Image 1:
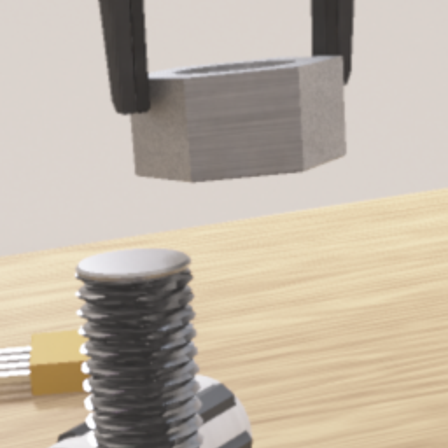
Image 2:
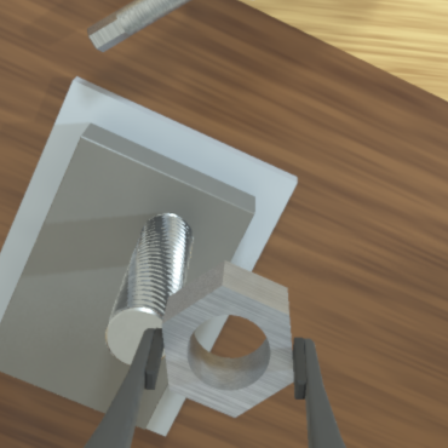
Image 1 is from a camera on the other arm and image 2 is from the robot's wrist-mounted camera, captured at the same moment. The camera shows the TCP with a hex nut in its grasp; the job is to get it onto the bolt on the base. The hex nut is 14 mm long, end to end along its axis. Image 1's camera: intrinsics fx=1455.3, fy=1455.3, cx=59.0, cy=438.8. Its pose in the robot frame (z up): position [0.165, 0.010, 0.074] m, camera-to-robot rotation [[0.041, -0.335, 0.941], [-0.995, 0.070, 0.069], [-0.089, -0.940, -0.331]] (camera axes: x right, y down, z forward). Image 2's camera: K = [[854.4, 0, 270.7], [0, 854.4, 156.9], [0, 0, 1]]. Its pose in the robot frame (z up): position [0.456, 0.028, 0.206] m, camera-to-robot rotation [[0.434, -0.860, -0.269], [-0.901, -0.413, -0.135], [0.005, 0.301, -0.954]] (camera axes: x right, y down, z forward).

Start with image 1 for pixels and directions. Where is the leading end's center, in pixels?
(240, 166)
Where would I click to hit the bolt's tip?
(132, 260)
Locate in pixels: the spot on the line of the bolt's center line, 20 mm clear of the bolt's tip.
(121, 107)
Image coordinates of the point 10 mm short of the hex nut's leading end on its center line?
(235, 93)
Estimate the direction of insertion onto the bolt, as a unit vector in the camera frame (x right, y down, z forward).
[0.09, 0.94, 0.33]
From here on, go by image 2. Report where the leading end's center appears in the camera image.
(231, 323)
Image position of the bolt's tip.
(138, 338)
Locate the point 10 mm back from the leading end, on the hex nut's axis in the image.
(229, 344)
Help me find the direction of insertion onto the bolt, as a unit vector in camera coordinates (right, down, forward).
[-0.01, -0.30, 0.95]
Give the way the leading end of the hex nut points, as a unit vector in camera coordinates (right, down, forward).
[-0.01, -0.26, 0.97]
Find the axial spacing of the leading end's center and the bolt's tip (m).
0.008
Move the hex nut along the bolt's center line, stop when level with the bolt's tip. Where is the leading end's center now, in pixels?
(232, 305)
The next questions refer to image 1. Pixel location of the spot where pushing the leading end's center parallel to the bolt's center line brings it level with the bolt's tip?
(243, 225)
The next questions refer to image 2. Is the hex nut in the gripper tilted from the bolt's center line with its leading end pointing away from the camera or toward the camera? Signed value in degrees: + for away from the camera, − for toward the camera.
2
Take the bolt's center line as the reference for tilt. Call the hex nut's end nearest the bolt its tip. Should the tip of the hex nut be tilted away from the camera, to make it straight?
No
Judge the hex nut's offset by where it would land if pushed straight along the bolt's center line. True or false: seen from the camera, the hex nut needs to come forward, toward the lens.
False
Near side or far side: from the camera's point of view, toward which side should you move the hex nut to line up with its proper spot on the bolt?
Far side
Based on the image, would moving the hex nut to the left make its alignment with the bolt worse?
No
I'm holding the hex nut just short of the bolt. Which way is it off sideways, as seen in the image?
Right.
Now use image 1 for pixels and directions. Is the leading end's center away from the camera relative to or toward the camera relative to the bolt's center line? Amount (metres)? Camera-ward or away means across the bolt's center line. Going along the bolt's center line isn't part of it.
0.018 m away
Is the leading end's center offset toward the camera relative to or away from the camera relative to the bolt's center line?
Away
